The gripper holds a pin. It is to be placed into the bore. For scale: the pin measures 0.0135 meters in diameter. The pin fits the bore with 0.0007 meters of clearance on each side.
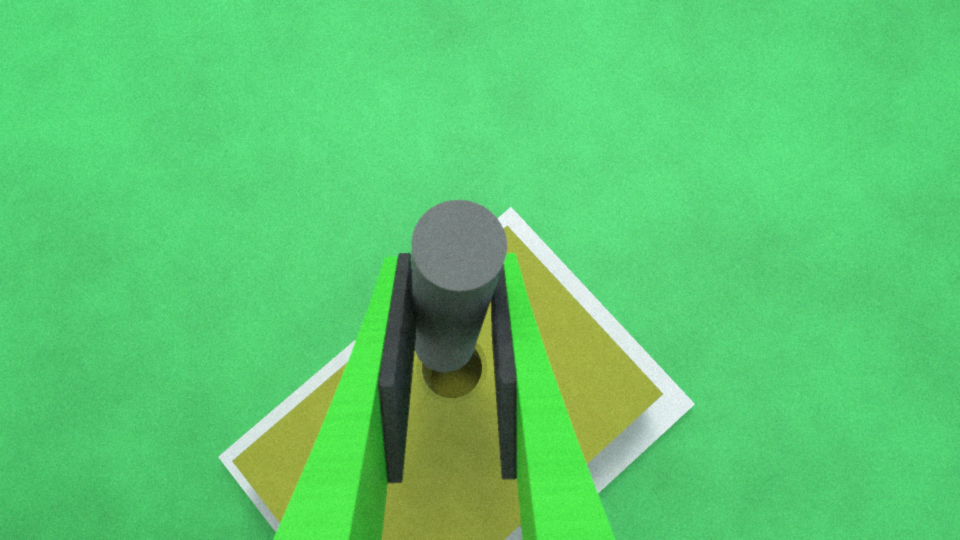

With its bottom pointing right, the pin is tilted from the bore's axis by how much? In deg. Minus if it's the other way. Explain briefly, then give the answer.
Bottom at (444, 342)
50 mm back along its center line: (454, 279)
If it were straight, that would be at (417, 299)
The difference has a component of 36.5 px right
At about 6.2 px/mm, that's 36.5 / 6.2 = 5.9 mm
Its top leans asin(5.9 / 50) = 7° that way, so its bottom points left
=> -7

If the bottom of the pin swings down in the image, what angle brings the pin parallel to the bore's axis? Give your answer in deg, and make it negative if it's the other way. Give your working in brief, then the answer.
Bottom at (444, 342)
50 mm back along its center line: (454, 279)
If it were straight, that would be at (417, 299)
The difference has a component of 19.9 px up in the image
At about 6.1 px/mm, that's 19.9 / 6.1 = 3.3 mm
Its top leans asin(3.3 / 50) = 4° that way, so its bottom points down in the image
=> -4
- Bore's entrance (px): (451, 367)
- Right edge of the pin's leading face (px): (474, 342)
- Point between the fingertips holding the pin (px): (452, 293)
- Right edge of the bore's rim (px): (481, 366)
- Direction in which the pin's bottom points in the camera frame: [-0.07, 0.29, 0.95]

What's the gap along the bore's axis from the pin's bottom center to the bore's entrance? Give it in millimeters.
Can't tell exactly from nearly end-on: about 11 to 31 mm. A look from the side would help.
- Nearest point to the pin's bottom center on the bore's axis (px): (444, 357)
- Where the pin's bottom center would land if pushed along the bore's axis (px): (451, 353)
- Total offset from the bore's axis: 3.3 mm
